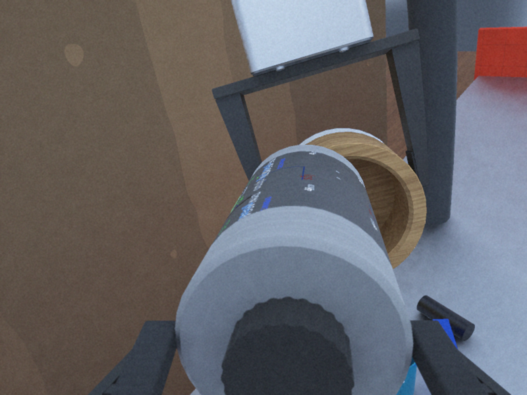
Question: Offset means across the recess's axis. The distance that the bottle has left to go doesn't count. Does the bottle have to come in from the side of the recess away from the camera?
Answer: No
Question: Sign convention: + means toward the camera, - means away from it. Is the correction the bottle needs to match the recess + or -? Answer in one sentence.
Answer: The correction is -.
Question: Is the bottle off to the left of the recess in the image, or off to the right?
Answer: It's off to the left.
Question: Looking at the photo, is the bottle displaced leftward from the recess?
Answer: Yes
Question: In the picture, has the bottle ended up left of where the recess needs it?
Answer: Yes
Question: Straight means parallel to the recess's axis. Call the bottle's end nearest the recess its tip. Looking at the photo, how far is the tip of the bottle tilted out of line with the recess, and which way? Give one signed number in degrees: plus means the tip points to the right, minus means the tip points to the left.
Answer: 4°
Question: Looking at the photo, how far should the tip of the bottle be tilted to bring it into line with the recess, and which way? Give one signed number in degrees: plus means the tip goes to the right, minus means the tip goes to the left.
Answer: -4°
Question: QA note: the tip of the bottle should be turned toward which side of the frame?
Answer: Left
